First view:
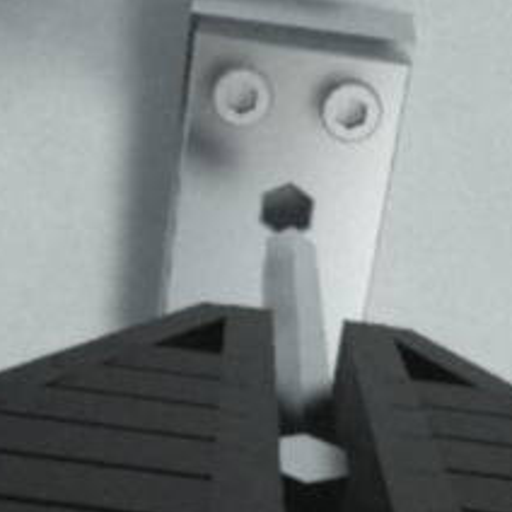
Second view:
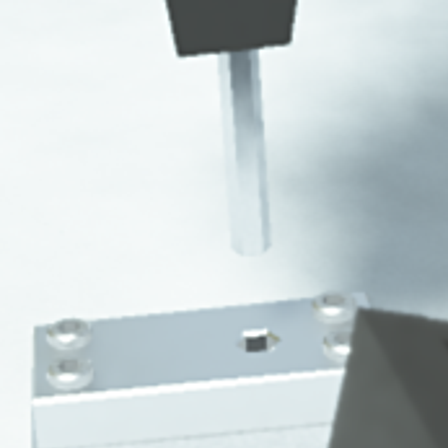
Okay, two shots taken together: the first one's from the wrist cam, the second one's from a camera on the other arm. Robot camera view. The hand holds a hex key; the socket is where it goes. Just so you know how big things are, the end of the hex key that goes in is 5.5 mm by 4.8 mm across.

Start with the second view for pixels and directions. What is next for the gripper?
It's lined up and straight, so push it straight in.
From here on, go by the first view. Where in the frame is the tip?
(288, 253)
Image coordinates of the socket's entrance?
(286, 211)
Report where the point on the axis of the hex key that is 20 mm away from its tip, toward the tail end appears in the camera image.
(291, 334)
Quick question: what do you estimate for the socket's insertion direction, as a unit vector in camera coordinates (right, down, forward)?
[0.03, -0.36, 0.93]
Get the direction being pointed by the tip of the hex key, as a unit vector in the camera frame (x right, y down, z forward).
[0.03, -0.36, 0.93]
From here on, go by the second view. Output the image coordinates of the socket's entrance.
(257, 341)
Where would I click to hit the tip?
(251, 249)
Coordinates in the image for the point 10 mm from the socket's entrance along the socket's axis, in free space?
(252, 278)
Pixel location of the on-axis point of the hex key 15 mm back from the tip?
(244, 148)
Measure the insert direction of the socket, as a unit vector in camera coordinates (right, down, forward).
[0.12, 0.89, 0.44]
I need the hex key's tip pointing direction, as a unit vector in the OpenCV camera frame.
[0.12, 0.89, 0.44]
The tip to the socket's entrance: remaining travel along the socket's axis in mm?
14.4 mm
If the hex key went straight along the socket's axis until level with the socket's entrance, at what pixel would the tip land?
(257, 341)
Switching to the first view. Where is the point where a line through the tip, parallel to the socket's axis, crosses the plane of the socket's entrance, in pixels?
(286, 210)
